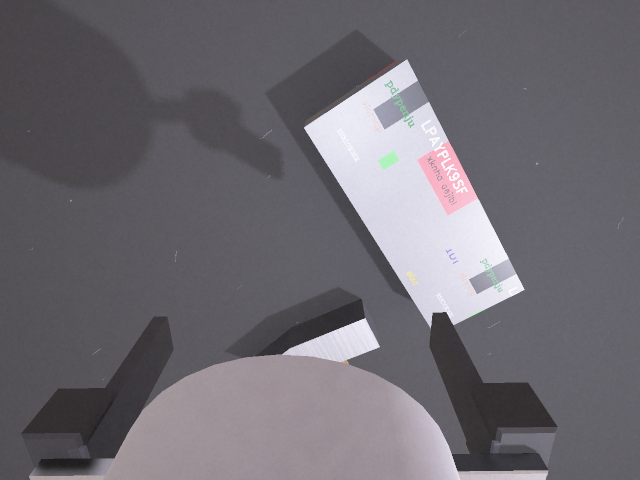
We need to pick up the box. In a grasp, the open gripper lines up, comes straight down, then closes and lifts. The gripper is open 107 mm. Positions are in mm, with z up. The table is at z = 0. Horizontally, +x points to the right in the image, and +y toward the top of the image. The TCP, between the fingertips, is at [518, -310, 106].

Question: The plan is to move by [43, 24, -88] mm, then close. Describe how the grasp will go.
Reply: A finger hits the box on the way in.

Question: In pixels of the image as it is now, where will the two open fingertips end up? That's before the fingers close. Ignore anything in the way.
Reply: [287, 210] and [470, 207]

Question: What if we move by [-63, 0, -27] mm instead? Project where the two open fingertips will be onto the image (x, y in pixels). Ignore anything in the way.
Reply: [57, 299] and [282, 295]

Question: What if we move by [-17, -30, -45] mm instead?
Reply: [175, 329] and [373, 327]

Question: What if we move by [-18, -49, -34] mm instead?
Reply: [171, 371] and [371, 369]

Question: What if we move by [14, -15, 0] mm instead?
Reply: [208, 362] and [459, 358]
